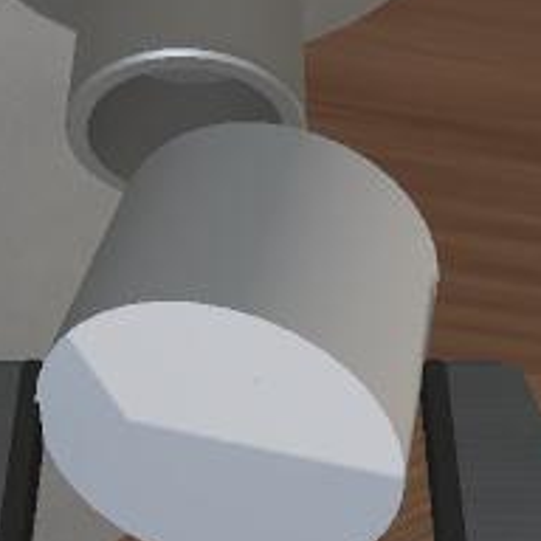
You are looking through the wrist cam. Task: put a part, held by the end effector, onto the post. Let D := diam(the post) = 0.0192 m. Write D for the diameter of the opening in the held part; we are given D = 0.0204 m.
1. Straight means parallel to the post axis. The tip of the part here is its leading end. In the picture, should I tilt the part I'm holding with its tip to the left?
Yes
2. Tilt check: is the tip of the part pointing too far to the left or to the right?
right
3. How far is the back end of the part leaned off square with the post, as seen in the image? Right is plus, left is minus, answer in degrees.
-13°
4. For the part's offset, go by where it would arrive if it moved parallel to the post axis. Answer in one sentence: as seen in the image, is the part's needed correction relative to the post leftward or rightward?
Its needed correction is leftward.
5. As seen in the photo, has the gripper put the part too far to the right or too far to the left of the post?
It has put it too far to the right.
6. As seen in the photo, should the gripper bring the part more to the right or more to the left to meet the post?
It should bring it more to the left.
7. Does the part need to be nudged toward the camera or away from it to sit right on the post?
Toward it
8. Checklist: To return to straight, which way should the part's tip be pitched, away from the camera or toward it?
The tip should be pitched 12° toward the camera.
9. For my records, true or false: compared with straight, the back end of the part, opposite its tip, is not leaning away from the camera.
True
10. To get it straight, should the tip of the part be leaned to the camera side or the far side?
Lean it 12° to the camera side.
